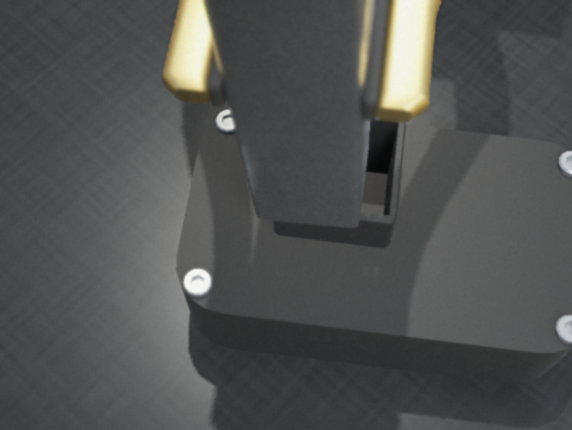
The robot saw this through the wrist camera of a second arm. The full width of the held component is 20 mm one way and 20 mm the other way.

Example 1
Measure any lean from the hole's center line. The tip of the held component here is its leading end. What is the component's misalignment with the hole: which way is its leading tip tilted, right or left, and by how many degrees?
Right, 4 degrees
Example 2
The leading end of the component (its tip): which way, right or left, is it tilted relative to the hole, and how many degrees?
Right, 4°
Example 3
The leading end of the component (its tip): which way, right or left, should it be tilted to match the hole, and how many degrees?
Left, 4°
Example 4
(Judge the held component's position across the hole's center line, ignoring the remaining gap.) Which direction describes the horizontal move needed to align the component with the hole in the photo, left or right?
Right
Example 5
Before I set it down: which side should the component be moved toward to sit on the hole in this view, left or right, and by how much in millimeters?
Right, 5.2 millimeters
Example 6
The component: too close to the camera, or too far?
Too close
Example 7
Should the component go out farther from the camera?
Yes
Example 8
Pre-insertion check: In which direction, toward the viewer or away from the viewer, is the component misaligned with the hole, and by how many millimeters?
Toward the viewer, 4.8 mm
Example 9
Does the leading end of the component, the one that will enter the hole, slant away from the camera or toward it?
away
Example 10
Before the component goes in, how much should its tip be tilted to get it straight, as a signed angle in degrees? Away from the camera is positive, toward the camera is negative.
-3°
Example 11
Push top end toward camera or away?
away
